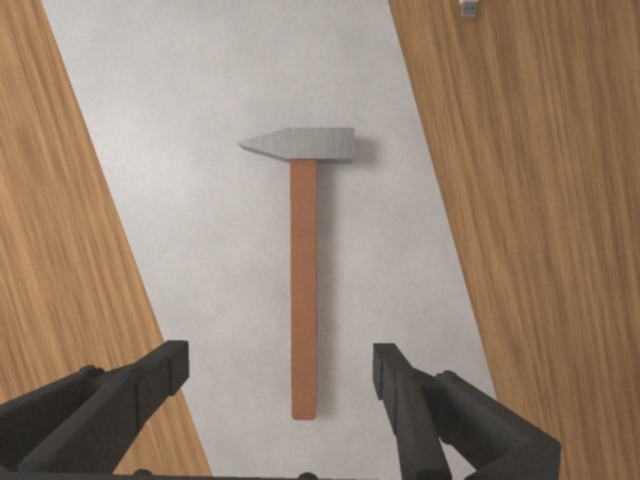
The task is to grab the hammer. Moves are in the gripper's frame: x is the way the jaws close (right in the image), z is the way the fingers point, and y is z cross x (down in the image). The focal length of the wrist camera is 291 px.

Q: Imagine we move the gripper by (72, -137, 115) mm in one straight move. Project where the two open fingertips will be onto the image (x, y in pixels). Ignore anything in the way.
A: (336, 131) and (441, 131)

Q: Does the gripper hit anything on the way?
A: No.
